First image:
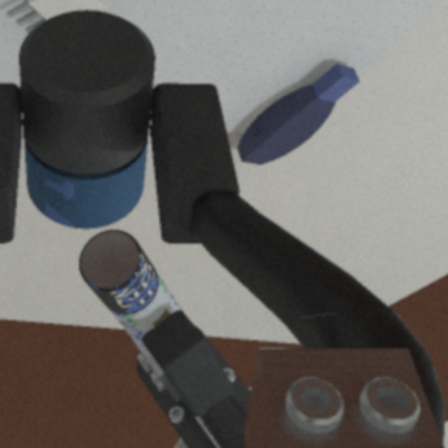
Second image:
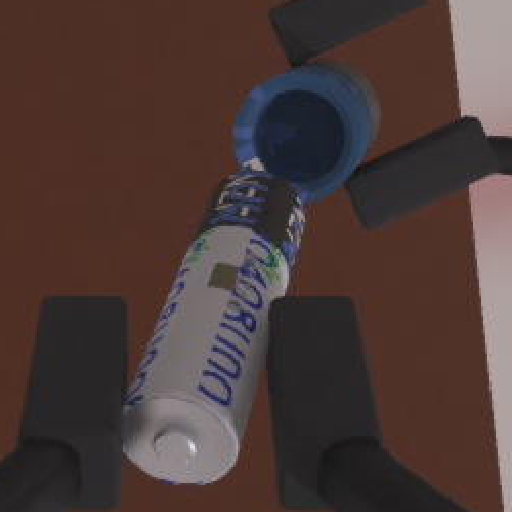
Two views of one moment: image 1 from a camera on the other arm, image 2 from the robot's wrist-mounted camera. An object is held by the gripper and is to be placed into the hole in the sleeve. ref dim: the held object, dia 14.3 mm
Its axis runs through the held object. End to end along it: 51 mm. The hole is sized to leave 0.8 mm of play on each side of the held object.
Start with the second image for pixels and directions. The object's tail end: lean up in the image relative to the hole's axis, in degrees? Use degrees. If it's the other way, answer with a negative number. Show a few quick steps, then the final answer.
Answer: Leading end at [257, 211]
50 mm back along its center line: [175, 441]
If it were straight, that would be at [169, 300]
The difference has a component of 150.7 px down in the image
At about 8.62 px/mm, that's 150.7 / 8.62 = 17.5 mm
Its tail end leans asin(17.5 / 50) = 20° that way, so its leading end points up in the image
=> -20
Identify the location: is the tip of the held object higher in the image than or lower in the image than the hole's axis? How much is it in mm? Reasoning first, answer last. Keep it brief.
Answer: Leading end at [257, 211], hole at [296, 138]
Gap along the axis ≈ 32.2 mm
Pushed straight in, it lands at [292, 175]
Its miss has a component of 37.9 px down in the image
Scale that way ≈ 5.89 px/mm
Offset = 37.9 / 5.89 = 6.4 mm
=> lower, 6.4 mm
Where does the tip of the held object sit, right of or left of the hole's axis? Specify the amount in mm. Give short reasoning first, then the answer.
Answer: Leading end at [257, 211], hole at [296, 138]
Gap along the axis ≈ 32.2 mm
Pushed straight in, it lands at [292, 175]
Its miss has a component of 3.2 px left
Scale that way ≈ 5.83 px/mm
Offset = 3.2 / 5.83 = 0.5 mm
=> left, 0.5 mm
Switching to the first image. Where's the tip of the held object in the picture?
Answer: [109, 259]
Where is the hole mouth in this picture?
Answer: [85, 180]
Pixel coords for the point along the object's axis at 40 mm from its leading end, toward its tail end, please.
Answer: [154, 319]
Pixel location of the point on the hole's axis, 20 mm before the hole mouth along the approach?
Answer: [84, 240]
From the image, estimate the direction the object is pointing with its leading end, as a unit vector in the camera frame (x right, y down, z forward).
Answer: [-0.30, -0.52, -0.80]
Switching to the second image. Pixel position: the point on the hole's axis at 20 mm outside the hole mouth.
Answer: [276, 155]
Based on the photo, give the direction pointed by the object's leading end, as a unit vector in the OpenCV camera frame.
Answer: [0.23, -0.59, 0.78]
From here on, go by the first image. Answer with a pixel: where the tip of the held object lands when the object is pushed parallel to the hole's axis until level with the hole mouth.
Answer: [114, 165]
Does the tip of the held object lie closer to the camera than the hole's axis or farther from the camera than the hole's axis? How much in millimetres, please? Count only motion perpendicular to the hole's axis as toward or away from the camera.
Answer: farther, 3.6 mm
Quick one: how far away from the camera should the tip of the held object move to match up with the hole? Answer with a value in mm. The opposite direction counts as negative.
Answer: -3.6
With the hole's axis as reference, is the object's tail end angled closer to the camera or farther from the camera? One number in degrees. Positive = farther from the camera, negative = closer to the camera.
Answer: 10
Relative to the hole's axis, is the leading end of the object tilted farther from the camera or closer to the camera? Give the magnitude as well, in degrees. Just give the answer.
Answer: closer, 10°
